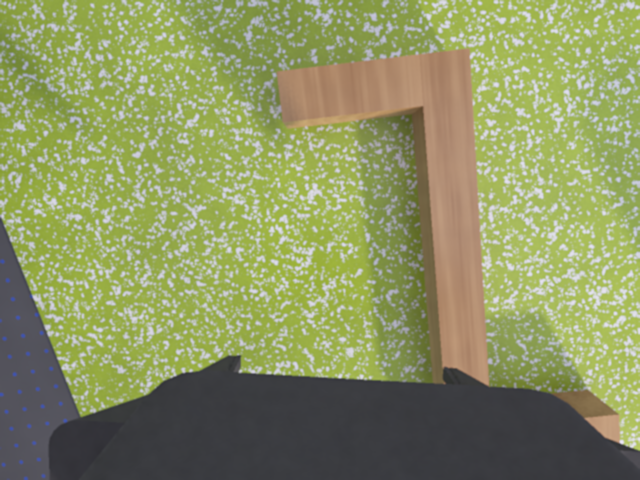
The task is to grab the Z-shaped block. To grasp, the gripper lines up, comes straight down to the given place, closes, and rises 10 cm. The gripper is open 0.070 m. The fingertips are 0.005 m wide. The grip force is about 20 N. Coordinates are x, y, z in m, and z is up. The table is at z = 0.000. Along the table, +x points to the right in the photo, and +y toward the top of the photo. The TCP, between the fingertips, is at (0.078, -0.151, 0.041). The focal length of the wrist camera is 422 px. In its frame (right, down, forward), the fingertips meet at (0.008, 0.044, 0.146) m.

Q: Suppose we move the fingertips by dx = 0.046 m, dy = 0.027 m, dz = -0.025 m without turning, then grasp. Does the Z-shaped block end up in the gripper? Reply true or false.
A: true
